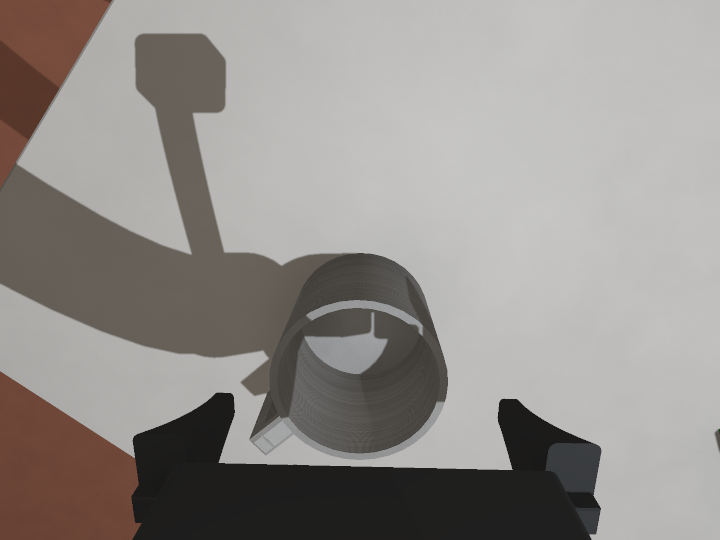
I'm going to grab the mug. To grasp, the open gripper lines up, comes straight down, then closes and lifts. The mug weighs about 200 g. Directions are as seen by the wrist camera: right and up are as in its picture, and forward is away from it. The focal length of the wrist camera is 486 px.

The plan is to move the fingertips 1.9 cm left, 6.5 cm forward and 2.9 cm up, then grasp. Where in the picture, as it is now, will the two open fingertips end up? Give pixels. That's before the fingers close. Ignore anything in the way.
(229, 308) and (419, 311)

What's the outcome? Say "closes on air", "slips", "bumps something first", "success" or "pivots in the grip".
bumps something first
